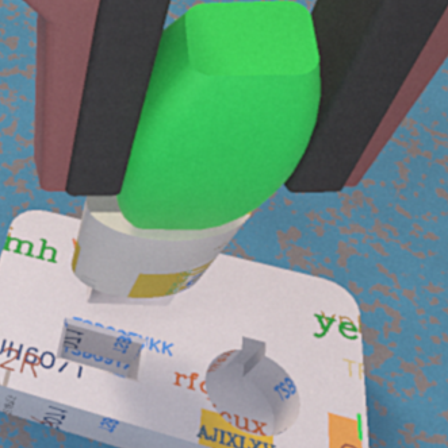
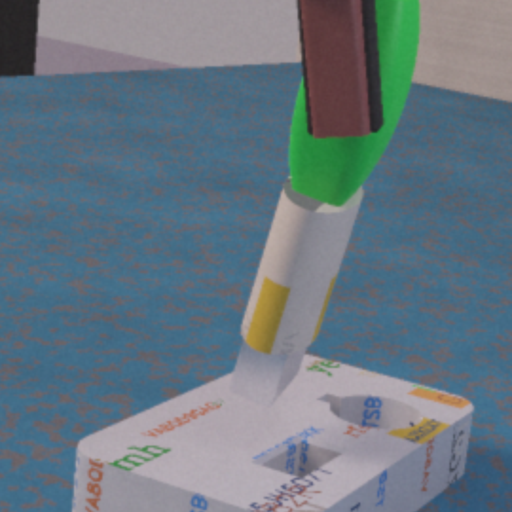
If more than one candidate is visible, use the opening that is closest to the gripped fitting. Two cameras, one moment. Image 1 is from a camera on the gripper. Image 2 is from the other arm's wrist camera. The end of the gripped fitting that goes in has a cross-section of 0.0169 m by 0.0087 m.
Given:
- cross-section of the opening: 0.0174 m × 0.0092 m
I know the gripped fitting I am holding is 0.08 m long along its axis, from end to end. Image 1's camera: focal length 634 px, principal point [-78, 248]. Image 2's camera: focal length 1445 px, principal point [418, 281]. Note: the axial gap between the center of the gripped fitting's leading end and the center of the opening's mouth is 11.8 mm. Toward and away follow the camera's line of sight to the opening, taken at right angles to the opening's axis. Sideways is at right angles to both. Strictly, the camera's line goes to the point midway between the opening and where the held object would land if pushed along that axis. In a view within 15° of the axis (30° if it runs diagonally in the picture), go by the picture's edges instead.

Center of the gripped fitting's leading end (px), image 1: [125, 286]
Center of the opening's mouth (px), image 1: [102, 349]
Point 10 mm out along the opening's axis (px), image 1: [112, 329]
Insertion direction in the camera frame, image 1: [0.01, 0.56, 0.83]
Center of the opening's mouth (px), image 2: [301, 455]
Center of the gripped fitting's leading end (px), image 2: [263, 383]
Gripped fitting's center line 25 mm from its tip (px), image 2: [299, 269]
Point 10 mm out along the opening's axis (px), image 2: [307, 406]
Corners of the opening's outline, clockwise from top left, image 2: [257, 462], [302, 437], [343, 449], [300, 475]
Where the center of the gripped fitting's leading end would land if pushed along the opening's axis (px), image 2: [257, 440]
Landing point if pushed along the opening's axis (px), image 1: [113, 312]

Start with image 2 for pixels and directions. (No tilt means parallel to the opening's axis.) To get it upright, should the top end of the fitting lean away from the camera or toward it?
away

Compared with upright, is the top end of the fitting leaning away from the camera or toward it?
toward

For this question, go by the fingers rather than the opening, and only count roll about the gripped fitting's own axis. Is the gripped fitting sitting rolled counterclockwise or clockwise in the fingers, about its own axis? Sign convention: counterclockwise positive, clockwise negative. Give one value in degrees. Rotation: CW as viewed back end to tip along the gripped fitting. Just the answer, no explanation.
-5

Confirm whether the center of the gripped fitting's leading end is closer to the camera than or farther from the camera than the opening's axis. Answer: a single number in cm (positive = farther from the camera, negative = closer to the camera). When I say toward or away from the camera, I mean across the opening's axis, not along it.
+0.6

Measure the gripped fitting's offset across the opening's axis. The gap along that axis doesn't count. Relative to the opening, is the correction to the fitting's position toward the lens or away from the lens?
Toward the lens

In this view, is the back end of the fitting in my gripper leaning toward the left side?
No

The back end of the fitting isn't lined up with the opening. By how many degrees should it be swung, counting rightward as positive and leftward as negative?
-10°

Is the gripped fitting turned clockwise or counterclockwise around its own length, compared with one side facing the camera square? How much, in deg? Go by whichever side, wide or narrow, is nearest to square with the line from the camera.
11° clockwise

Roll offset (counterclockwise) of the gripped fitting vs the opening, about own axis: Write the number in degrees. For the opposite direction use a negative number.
+13

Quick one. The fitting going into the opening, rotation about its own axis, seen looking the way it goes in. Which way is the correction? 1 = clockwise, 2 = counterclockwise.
1

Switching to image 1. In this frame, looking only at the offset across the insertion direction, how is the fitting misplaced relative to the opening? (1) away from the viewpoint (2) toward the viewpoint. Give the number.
1

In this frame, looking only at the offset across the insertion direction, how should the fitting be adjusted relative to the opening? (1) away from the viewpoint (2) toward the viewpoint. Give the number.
2
